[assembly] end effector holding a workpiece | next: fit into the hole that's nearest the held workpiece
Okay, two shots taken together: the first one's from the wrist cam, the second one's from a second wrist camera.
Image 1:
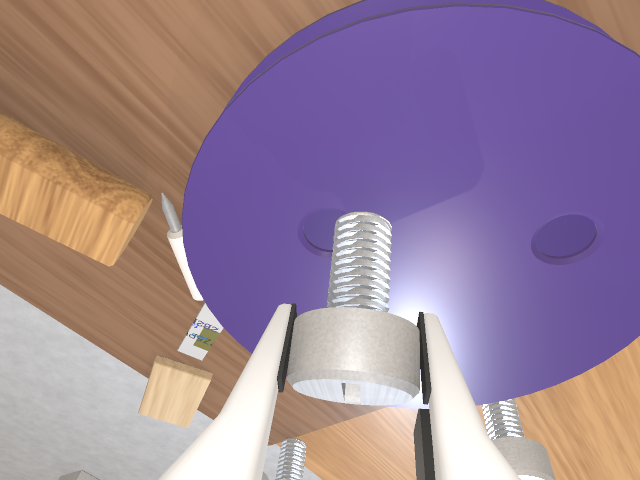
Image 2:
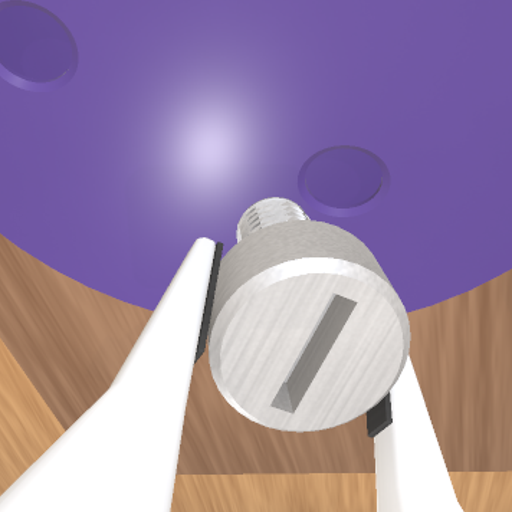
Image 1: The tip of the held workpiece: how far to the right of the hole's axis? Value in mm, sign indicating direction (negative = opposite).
12.1
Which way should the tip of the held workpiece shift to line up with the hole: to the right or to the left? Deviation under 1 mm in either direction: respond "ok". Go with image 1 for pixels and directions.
Left
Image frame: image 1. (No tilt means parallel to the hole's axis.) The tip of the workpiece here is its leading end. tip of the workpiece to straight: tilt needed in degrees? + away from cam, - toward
+21.9°
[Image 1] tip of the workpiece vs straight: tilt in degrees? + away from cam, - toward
-21.9°
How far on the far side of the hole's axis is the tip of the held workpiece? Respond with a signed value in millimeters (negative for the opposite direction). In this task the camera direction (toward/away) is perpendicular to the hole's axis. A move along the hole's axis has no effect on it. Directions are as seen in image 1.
-15.1
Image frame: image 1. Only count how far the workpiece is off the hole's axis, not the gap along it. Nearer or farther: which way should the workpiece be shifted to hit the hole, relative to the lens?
Farther
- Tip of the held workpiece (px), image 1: (363, 225)
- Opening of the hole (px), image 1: (329, 233)
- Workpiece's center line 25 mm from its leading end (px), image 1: (358, 292)
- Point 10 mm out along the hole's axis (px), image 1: (326, 250)
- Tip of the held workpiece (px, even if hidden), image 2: (273, 230)
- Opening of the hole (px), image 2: (343, 182)
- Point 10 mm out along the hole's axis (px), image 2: (344, 207)
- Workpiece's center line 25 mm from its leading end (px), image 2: (287, 275)
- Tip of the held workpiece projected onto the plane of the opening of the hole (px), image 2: (276, 198)
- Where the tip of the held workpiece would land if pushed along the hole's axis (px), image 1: (364, 204)
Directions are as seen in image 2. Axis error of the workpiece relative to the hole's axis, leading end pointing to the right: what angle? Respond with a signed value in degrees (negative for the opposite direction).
-11.0
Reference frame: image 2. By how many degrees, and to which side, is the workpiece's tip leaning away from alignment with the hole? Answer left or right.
11.0 degrees, left
